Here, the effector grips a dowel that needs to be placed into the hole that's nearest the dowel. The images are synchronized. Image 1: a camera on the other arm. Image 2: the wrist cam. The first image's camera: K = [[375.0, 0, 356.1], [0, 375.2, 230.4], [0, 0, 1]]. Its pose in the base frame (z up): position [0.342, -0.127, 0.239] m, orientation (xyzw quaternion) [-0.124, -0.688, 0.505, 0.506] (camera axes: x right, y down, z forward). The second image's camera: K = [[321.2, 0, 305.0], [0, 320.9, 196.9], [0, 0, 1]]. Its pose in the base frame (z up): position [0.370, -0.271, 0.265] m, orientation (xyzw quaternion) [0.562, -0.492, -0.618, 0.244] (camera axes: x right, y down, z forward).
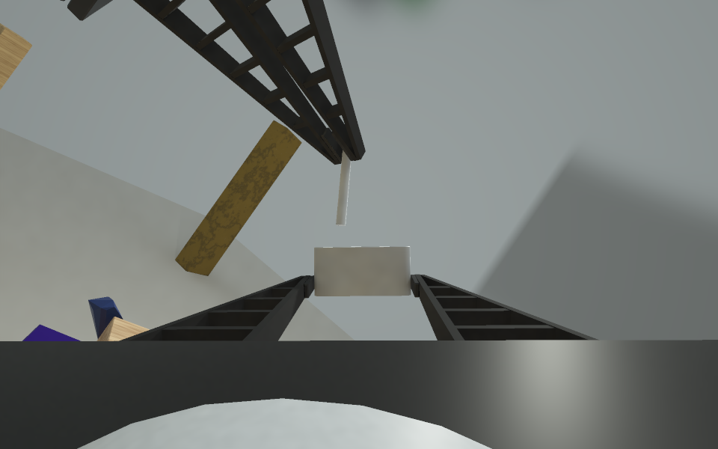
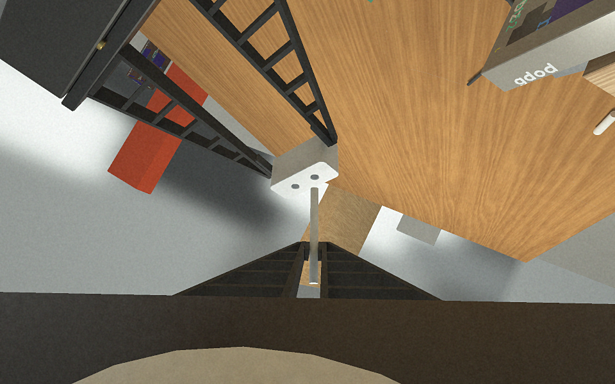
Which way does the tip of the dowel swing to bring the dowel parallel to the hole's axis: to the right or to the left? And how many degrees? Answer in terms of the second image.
Right, 0.5°
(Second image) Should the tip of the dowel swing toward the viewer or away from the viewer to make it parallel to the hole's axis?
Away
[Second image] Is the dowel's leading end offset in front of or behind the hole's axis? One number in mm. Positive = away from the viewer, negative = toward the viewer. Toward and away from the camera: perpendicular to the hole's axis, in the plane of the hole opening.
-2.1
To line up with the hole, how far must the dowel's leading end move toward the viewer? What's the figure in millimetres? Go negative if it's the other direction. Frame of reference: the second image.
-2.1
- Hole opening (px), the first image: (344, 246)
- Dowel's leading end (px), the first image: (340, 225)
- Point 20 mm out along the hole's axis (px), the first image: (343, 198)
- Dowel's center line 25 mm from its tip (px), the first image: (345, 166)
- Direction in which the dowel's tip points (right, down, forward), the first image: [-0.08, 0.98, -0.15]
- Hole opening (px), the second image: (314, 177)
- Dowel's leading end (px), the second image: (314, 188)
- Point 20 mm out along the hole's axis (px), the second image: (314, 210)
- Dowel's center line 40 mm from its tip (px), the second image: (313, 268)
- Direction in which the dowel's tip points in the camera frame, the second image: [0.02, -0.91, 0.42]
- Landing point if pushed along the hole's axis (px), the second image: (314, 174)
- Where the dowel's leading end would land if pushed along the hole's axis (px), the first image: (340, 246)
